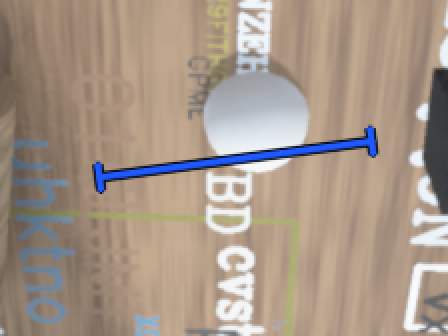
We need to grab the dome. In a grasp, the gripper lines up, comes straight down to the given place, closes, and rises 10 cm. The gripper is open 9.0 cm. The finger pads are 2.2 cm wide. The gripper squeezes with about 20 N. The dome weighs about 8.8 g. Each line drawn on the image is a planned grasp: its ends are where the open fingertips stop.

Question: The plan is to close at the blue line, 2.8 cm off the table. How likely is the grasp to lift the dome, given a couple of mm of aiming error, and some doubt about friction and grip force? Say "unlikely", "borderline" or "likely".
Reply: unlikely
